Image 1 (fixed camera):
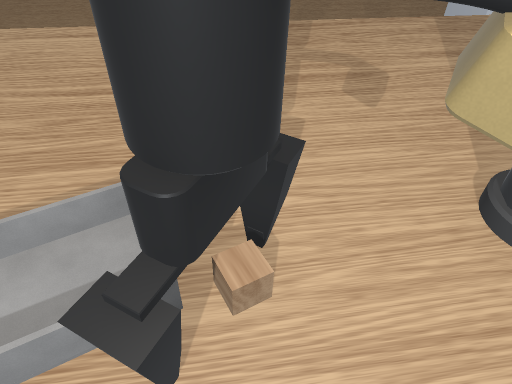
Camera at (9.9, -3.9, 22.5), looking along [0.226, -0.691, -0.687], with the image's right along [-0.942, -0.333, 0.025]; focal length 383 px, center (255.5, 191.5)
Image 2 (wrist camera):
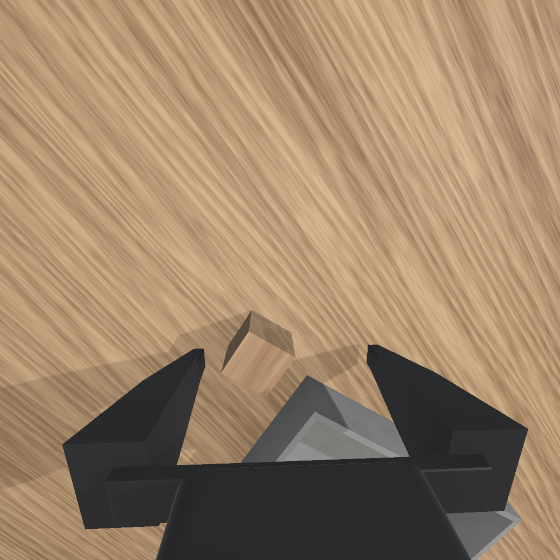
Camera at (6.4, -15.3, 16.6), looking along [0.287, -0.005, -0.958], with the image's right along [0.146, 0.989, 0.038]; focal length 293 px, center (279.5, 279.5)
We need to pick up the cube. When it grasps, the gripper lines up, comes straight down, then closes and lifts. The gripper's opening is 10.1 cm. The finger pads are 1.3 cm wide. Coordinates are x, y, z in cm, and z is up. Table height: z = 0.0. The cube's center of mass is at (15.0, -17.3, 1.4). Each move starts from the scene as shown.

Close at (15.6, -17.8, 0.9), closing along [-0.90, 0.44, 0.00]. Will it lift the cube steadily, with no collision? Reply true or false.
true

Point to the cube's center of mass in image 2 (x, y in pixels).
(258, 351)

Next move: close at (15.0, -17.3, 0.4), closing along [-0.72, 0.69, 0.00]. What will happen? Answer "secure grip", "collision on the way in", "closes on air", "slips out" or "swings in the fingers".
secure grip

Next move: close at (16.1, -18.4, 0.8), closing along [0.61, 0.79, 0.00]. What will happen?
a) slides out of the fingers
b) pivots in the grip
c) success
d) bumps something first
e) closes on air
d
